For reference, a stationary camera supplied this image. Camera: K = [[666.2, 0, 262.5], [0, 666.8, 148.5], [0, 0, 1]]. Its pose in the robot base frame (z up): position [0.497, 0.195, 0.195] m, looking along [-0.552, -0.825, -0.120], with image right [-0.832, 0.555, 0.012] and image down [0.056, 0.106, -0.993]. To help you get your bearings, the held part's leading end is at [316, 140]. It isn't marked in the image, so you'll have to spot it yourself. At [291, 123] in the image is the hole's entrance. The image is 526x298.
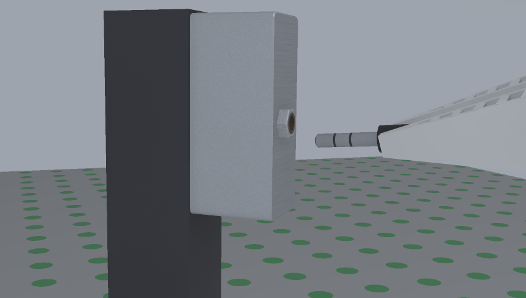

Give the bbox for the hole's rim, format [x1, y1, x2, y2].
[289, 115, 294, 130]
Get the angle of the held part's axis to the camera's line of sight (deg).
69 degrees
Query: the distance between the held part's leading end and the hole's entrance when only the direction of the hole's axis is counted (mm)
11 mm
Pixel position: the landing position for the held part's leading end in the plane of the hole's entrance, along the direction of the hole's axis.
[294, 139]
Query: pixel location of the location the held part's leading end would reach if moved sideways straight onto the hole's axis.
[314, 124]
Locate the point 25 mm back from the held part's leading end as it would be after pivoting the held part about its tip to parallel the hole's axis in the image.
[370, 143]
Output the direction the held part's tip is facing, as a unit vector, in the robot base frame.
[0.52, -0.85, -0.08]
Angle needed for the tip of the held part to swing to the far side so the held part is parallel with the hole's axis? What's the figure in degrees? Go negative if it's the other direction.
-4
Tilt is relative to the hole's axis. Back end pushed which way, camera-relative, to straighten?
Away from the camera.
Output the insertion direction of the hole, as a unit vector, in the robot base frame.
[0.58, -0.82, 0.00]
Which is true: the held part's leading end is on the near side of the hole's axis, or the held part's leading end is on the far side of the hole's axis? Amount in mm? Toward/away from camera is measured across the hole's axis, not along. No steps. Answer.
Far side, 5 mm
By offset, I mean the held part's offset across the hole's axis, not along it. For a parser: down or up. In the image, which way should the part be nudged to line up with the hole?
up
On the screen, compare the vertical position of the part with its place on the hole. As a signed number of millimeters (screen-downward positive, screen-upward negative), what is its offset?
+7 mm
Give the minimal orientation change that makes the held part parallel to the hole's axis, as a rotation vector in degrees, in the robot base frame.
[-4, -3, 4]
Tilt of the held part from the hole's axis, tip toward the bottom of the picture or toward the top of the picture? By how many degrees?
Down, 4 degrees
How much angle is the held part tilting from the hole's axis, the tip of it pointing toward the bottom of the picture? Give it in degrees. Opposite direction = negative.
4
